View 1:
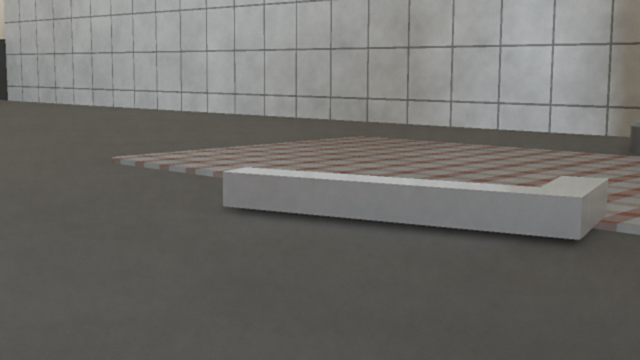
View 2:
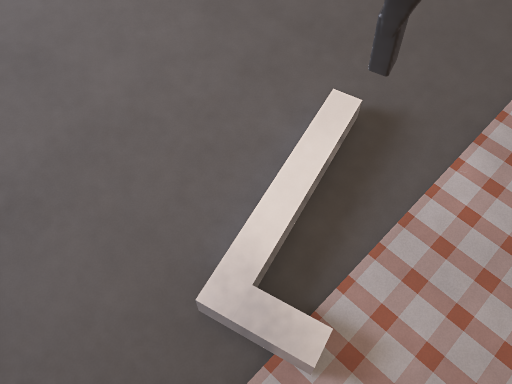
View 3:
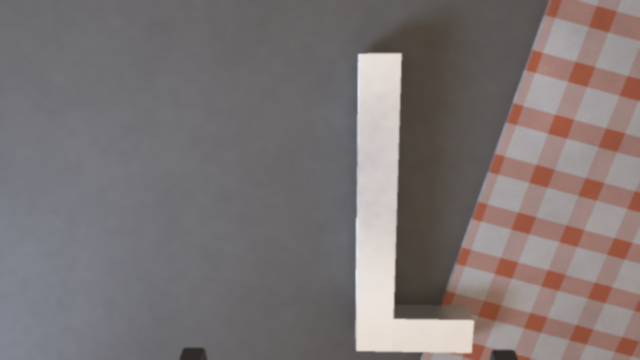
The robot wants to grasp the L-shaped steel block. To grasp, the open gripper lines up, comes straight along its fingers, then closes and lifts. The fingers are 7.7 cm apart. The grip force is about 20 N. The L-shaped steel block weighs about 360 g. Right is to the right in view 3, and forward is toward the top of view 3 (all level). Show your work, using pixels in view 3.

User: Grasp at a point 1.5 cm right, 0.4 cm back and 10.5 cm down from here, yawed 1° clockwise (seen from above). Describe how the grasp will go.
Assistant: Open fingertips: (295, 234) and (456, 237)
Their height above the table: 0.8 cm
Way in: clear.
The fingers overlap it by 0.7 cm from their tips.
Width at the pads: 1.7 cm
Once gripped, the pads press on it head-on.
Weight: about 360 g
Center of mass: (388, 235)
The pads can hold that.
Answer: It's held firmly, and lifts cleanly.
